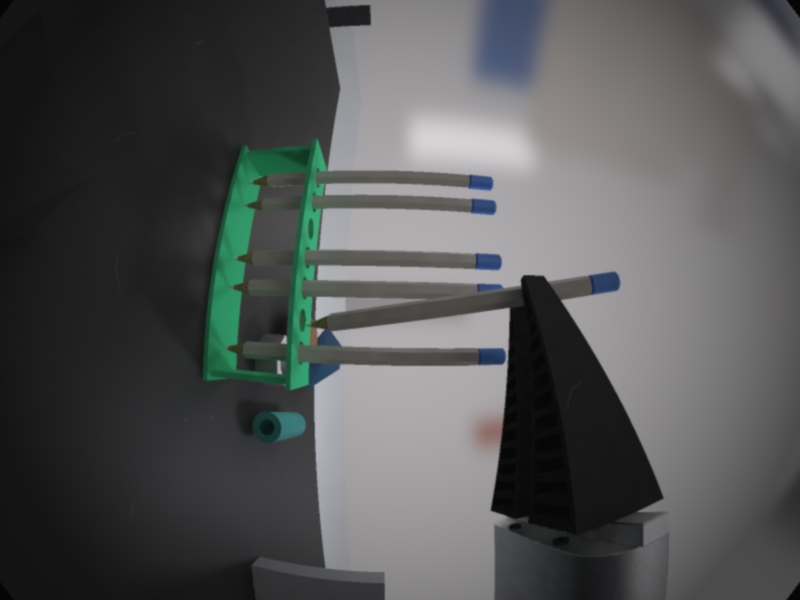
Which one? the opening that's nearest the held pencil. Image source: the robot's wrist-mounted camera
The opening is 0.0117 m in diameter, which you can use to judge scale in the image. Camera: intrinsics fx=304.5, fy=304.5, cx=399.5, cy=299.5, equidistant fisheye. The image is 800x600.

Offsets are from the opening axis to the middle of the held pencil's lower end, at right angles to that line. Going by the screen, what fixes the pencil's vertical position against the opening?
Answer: Bring it higher
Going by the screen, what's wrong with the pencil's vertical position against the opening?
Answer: It's low
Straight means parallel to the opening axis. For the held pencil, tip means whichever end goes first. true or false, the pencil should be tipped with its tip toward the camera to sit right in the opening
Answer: true
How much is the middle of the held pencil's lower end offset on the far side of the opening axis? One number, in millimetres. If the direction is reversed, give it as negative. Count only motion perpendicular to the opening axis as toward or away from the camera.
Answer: -1
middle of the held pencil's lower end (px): [306, 325]
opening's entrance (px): [302, 320]
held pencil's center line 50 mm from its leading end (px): [405, 312]
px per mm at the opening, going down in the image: 2.0
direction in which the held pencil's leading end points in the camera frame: [-0.96, 0.14, 0.25]
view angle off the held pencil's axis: 57°
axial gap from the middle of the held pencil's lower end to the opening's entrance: 2 mm
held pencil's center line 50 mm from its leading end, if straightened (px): [408, 328]
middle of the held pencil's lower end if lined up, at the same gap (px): [307, 320]
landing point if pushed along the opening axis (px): [301, 325]
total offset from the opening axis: 3 mm
